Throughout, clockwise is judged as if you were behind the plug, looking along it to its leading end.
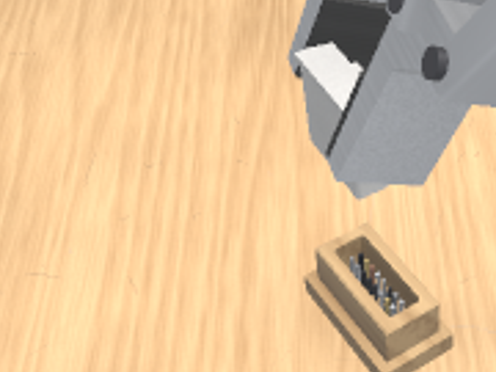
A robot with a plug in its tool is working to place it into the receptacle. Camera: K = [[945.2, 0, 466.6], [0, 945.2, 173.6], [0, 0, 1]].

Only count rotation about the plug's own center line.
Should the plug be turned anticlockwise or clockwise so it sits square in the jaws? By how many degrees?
13 degrees clockwise
